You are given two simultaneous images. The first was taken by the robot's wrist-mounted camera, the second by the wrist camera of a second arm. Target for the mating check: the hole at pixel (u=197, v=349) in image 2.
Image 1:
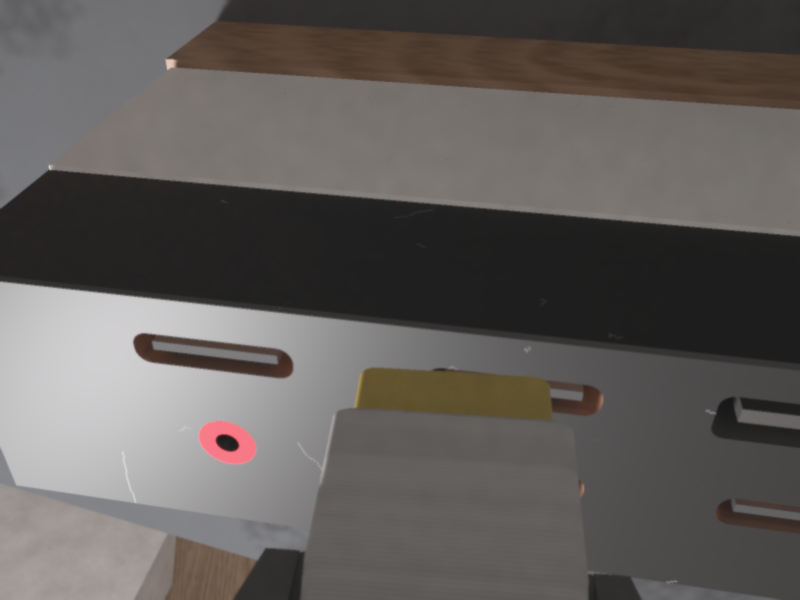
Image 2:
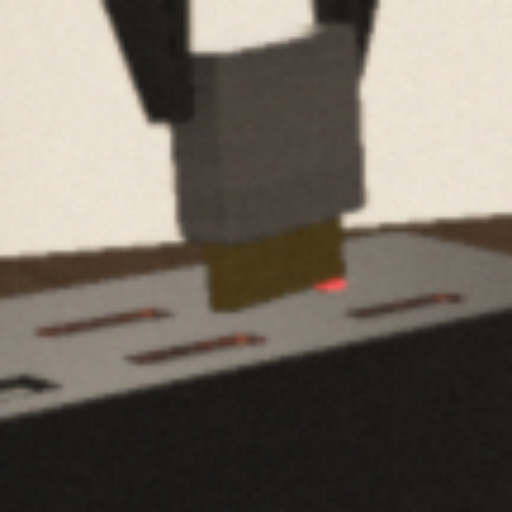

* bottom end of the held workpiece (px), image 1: [454, 384]
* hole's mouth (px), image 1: [512, 391]
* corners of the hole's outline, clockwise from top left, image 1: [425, 365], [605, 387], [599, 417], [424, 396]
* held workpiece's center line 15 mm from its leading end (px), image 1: [449, 477]
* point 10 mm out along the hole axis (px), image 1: [508, 441]
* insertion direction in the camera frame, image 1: [0.17, -0.57, 0.80]
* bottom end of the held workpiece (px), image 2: [278, 293]
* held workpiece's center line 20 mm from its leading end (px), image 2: [269, 149]
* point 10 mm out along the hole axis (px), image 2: [201, 278]
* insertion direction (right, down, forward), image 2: [-0.04, 0.96, 0.29]
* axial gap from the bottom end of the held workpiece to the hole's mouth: 8.3 mm
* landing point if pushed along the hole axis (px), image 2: [275, 351]
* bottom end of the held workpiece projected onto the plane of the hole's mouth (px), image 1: [460, 346]
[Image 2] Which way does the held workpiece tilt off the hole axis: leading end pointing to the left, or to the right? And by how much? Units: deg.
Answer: 7.0 degrees right
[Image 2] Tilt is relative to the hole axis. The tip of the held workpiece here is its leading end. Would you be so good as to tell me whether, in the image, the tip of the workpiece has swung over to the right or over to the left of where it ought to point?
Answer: It has swung 7.0° over to the right.
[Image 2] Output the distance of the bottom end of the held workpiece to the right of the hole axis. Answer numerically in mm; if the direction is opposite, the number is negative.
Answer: 10.7
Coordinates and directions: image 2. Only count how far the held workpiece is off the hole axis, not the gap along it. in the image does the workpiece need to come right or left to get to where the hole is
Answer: left
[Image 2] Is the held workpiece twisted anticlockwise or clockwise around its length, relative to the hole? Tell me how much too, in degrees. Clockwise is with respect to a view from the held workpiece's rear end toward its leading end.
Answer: 0.2 degrees anticlockwise
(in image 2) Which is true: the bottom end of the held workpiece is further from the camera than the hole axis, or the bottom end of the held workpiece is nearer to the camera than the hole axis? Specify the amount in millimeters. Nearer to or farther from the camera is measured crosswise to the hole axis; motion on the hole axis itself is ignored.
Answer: 0.9 mm further
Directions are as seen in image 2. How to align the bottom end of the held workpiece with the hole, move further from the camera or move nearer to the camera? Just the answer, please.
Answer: nearer
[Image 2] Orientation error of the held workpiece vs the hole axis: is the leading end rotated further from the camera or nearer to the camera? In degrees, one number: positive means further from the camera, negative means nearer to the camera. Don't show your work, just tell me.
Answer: -0.1
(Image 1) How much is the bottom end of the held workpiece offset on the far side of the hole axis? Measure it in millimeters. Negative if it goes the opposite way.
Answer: -7.1
